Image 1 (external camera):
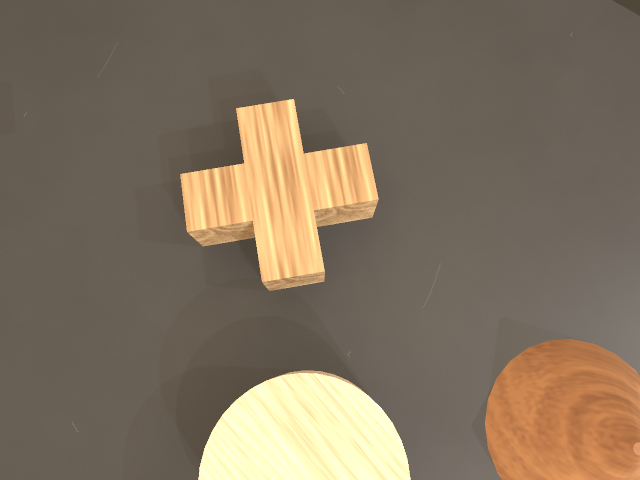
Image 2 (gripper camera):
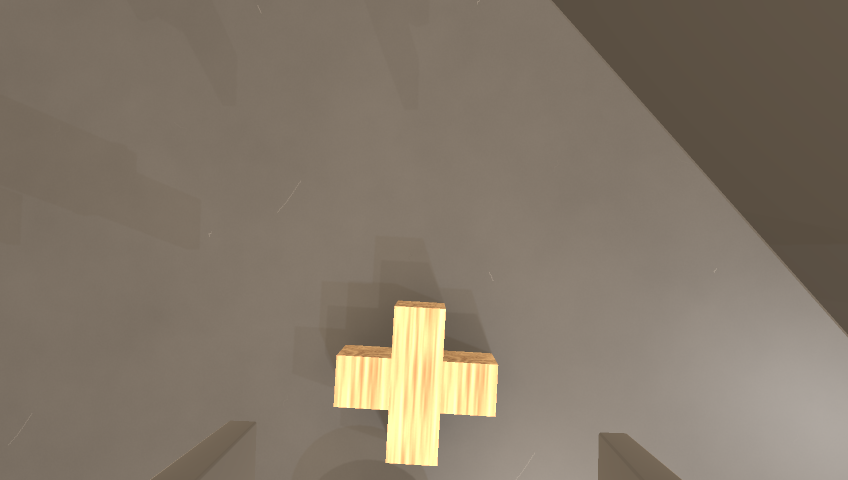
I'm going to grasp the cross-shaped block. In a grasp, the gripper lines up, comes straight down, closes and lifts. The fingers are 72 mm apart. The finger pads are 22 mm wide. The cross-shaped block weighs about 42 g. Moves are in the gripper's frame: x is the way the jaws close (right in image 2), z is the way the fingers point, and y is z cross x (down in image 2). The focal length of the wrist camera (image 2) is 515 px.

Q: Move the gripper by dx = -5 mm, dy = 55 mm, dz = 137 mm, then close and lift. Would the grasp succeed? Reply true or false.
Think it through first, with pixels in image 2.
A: Open fingertips: (338, 465) and (490, 470)
Their height above the table: 12 mm
Way in: clear.
The fingers overlap it by 13 mm from their tips.
Width at the pads: 22 mm
Once gripped, the pads press on it head-on.
Weight: about 42 g
Center of mass: (416, 378), 34 mm horizontally from the middle of where it's gripped
The pads can hold that.
Answer: true

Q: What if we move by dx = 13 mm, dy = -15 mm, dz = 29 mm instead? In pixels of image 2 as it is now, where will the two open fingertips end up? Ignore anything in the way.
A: (341, 370) and (612, 378)

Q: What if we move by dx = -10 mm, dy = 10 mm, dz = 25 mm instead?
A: (248, 470) and (526, 479)

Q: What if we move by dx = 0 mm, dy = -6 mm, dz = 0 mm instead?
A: (255, 445) and (598, 456)

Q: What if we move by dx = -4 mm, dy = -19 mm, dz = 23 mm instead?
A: (273, 360) and (553, 368)

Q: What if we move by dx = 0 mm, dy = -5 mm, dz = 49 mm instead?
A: (310, 387) and (545, 394)

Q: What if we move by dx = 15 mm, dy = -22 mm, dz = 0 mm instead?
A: (330, 369) and (673, 379)
